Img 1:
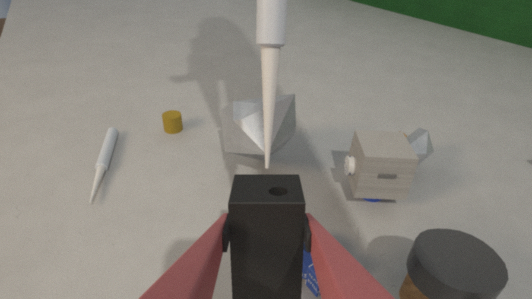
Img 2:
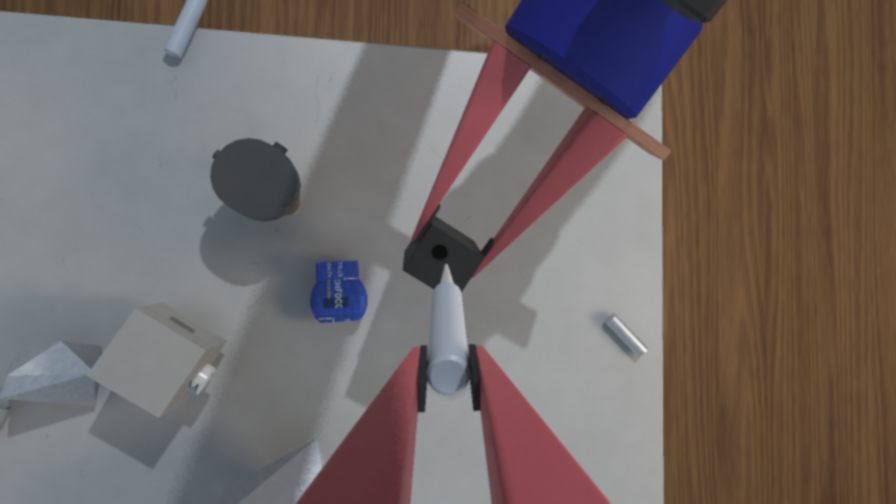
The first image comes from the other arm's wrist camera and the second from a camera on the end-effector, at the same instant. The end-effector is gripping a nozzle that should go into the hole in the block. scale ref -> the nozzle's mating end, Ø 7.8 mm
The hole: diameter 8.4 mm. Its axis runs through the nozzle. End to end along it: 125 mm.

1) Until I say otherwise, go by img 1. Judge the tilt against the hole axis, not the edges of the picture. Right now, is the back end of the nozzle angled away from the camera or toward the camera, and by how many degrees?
Away from the camera, 3 degrees

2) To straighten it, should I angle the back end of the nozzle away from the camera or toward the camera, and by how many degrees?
Toward the camera, 3 degrees

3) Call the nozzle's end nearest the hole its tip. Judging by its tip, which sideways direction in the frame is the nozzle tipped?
Left

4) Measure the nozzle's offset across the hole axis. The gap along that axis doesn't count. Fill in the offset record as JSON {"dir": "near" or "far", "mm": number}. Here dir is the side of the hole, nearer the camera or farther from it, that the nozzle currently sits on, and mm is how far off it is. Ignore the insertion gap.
{"dir": "far", "mm": 2.2}

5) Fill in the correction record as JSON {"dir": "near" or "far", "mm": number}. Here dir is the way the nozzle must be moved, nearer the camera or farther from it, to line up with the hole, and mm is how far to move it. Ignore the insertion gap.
{"dir": "near", "mm": 2.2}

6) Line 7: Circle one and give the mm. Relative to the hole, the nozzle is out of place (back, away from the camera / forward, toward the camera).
Back, away from the camera, 2.2 mm

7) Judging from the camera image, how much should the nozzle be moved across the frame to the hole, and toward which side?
4.9 mm toward the right

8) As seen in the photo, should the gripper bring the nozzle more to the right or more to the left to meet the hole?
It should bring it more to the right.

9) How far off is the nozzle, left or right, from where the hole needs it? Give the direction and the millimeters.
4.9 mm left
